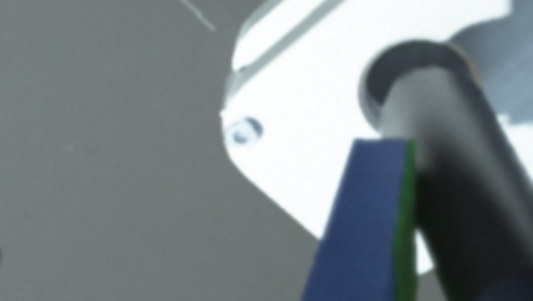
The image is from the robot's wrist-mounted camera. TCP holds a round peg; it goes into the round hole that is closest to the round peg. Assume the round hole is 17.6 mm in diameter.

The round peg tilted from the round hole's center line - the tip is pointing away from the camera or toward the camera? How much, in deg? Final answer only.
Toward, 1 degree

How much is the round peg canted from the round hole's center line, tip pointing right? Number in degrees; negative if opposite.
-9

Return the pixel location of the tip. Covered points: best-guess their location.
(419, 90)

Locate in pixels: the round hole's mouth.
(420, 92)

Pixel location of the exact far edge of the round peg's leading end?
(422, 115)

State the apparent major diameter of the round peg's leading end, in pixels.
57 px

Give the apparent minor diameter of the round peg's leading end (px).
50 px

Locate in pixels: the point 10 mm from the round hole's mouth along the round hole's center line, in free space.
(423, 123)

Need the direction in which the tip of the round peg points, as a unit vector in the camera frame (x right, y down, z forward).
[-0.28, -0.53, 0.80]

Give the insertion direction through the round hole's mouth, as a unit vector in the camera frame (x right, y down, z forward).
[-0.12, -0.54, 0.83]

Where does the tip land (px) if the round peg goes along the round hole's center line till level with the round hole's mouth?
(419, 88)

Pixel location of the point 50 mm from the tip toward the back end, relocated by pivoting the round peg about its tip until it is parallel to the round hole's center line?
(442, 277)
